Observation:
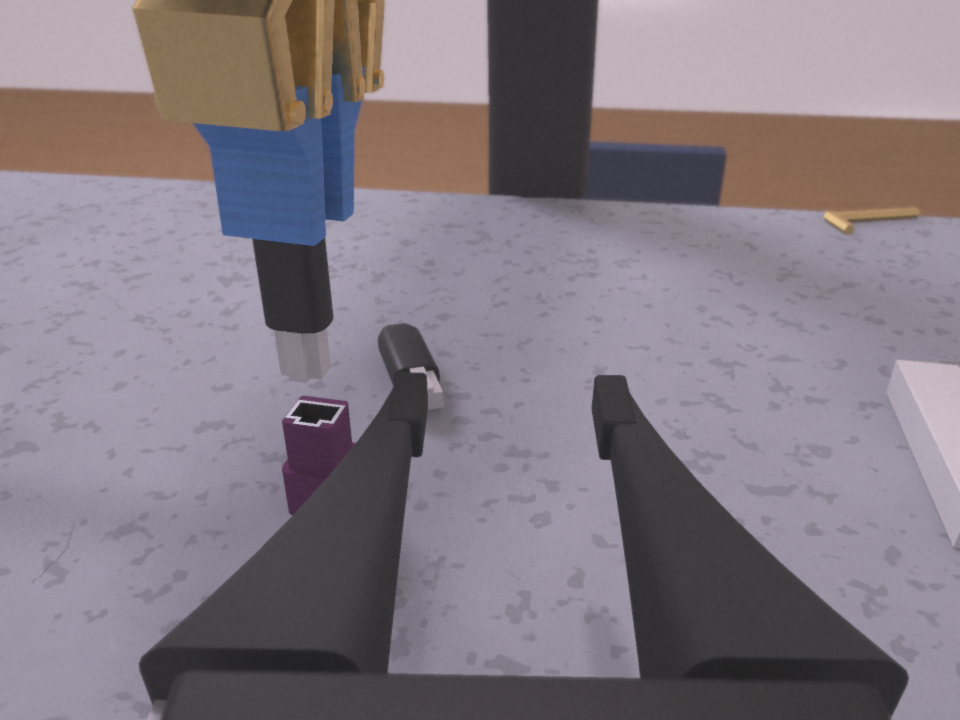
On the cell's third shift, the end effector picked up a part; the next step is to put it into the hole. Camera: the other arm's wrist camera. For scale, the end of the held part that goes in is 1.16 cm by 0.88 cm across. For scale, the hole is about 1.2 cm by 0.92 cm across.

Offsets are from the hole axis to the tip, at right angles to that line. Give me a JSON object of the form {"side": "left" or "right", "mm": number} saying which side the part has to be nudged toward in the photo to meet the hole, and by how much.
{"side": "right", "mm": 1.1}
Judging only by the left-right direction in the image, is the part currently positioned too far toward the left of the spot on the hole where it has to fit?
Yes
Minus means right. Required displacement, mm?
-1.1 mm
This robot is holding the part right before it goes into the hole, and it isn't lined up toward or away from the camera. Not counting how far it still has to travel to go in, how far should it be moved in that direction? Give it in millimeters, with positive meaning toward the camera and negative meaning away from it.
-1.8 mm
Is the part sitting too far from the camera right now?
No
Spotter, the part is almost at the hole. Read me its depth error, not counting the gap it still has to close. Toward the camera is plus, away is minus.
+1.8 mm
